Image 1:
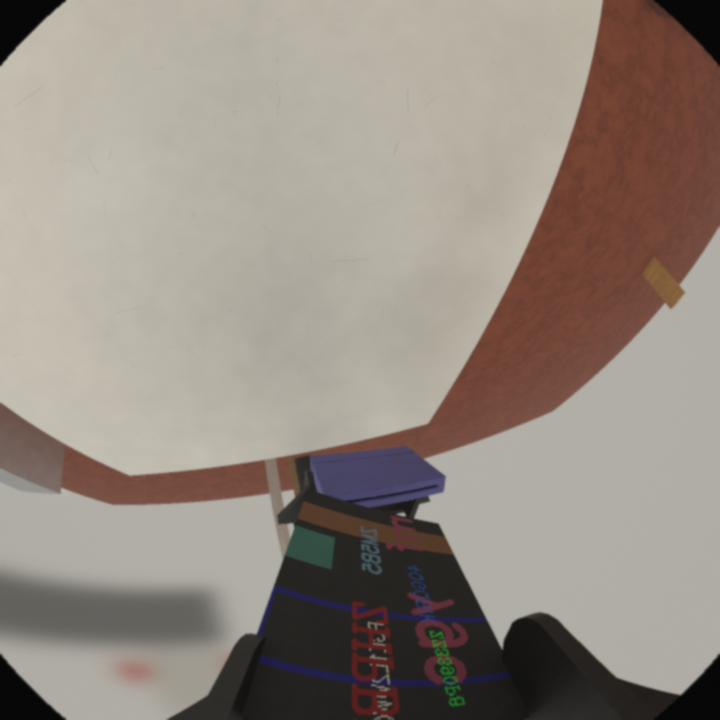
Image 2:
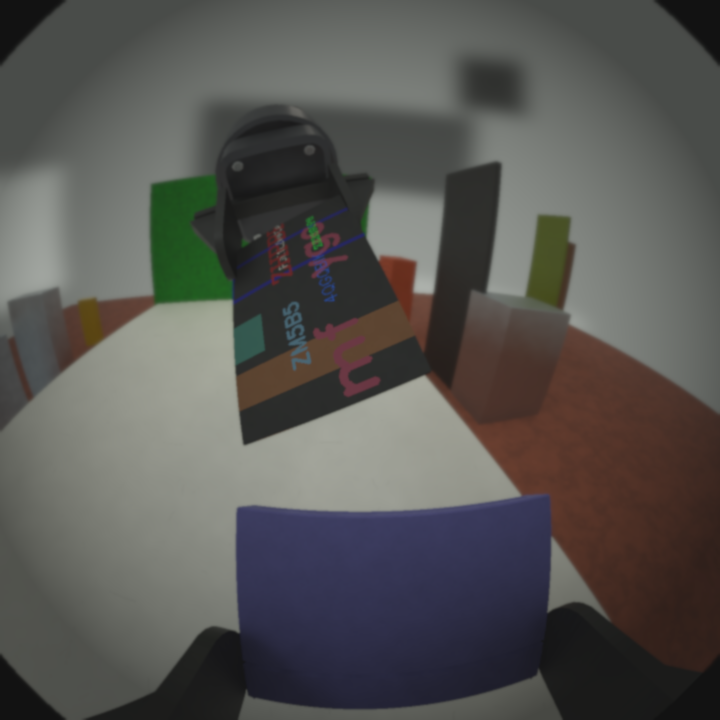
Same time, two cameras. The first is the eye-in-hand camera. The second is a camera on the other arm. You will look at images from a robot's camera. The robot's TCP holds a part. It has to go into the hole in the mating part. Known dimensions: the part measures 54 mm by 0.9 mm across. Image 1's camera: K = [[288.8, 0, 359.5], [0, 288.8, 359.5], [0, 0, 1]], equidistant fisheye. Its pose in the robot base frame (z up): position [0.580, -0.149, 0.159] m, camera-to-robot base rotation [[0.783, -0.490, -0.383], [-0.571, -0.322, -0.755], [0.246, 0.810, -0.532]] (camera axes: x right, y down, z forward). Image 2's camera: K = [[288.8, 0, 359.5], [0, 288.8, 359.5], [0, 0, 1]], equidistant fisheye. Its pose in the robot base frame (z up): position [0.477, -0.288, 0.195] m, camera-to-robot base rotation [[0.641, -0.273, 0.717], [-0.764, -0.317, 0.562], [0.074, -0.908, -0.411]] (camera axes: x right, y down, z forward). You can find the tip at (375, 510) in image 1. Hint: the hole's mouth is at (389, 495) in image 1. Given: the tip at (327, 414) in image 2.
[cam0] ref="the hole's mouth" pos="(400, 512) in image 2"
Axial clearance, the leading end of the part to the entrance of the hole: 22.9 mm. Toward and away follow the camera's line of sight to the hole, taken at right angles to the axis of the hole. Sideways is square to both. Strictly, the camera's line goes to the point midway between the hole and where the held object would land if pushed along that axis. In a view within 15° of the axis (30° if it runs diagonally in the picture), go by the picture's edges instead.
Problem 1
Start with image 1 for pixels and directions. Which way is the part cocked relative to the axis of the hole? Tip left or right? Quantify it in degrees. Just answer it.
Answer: Right, 11°

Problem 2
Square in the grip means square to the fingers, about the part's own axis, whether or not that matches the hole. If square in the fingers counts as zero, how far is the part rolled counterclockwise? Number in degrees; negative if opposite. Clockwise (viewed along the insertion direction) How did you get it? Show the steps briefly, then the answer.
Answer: Across its tip, its midline runs from (311, 490) to (434, 523)
Square in the fingers, that would run from (309, 508) to (440, 506)
So it's rolled about 19° clockwise
Answer: -19

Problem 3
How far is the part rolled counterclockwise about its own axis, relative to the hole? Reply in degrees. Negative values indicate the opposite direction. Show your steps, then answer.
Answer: Across its tip, its midline runs from (311, 490) to (434, 523)
Matched to the hole, that would run from (309, 508) to (440, 506)
So it's rolled about 19° clockwise
Answer: -19

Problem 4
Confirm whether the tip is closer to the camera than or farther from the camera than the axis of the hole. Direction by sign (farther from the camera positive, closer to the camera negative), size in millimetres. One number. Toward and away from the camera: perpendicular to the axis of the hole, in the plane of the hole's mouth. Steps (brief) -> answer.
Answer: Image 1: tip at (375, 510), hole at (389, 495)
Image 2: tip at (327, 414), hole at (400, 512)
Let g be the gap along the axis, d the offset away from image 1's camera, and s the offset to the right in image 1
s ≈ -8.6 mm
In image 1 it looks 1.2 mm out along the axis: 0.63 g + 0.78 d + 0.04 s = 1.2
In image 2 it looks 23.5 mm out along the axis: 1.0 g - 0.07 d + 0.06 s = 23.5
Solving: g = 22.9 mm, d = -16.5 mm
Answer: -16.5

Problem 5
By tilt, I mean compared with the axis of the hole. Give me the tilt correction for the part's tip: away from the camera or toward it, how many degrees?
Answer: Toward the camera, 12°

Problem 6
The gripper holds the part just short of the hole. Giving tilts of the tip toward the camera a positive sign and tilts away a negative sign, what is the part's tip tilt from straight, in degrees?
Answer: -12°

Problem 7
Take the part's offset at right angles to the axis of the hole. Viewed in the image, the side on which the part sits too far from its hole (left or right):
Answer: Left
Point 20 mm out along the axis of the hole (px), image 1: (407, 517)
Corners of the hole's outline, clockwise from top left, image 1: (335, 502), (437, 484), (437, 487), (335, 505)
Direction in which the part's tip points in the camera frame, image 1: [-0.01, -0.01, 1.00]
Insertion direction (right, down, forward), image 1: [-0.29, -0.08, 0.95]
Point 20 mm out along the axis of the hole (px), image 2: (398, 416)
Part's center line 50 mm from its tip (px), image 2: (295, 276)
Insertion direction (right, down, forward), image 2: [0.00, 0.90, -0.43]
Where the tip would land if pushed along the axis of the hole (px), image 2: (325, 508)
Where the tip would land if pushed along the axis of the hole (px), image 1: (358, 483)

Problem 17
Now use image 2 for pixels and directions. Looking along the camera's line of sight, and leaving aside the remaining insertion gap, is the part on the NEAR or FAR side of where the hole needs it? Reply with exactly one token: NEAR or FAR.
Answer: FAR

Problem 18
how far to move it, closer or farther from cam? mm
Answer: closer, 9.8 mm
